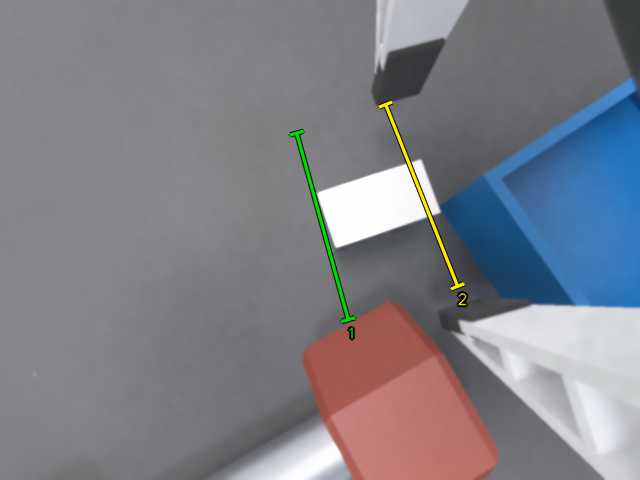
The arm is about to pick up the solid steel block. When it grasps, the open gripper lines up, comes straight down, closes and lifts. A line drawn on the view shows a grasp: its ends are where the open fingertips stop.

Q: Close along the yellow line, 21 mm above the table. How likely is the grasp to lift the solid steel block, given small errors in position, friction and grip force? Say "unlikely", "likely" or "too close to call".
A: likely
